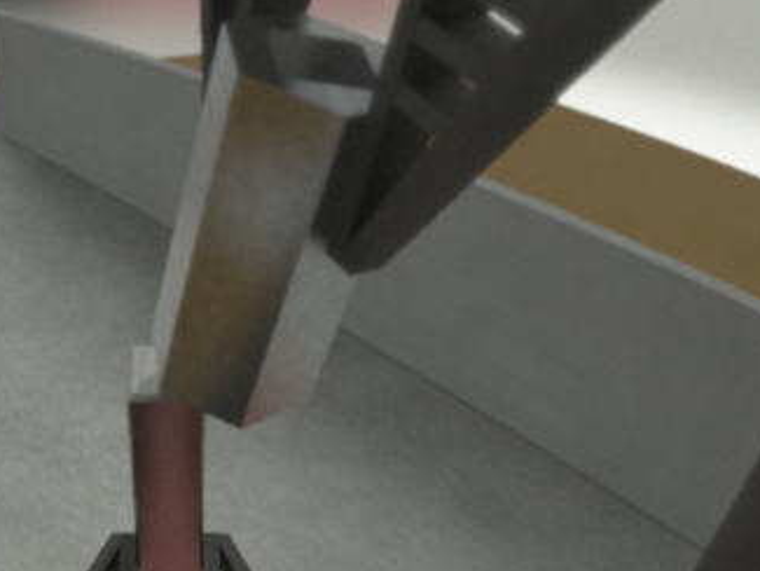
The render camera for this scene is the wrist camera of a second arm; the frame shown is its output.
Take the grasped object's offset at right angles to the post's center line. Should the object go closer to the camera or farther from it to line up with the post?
Farther
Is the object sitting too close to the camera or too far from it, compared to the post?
Too close
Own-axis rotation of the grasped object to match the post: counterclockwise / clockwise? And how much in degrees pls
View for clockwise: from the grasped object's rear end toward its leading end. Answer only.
clockwise, 6 degrees
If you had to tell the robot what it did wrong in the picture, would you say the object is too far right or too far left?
I'd say it's too far right.
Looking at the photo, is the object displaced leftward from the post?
No
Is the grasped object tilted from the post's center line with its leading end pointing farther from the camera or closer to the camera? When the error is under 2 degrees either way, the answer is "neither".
neither
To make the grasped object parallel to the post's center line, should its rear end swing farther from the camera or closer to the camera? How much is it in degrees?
farther, 1 degree
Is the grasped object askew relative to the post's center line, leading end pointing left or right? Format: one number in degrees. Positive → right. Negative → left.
-11
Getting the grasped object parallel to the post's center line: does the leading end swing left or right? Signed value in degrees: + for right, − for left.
11
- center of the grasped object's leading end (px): [228, 365]
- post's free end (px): [165, 369]
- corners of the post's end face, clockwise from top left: [133, 346], [199, 346], [200, 393], [130, 393]
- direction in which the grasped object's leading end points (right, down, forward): [-0.19, 0.69, 0.70]
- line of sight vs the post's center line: 46 degrees
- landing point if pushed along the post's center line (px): [228, 383]
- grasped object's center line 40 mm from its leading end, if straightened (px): [238, 51]
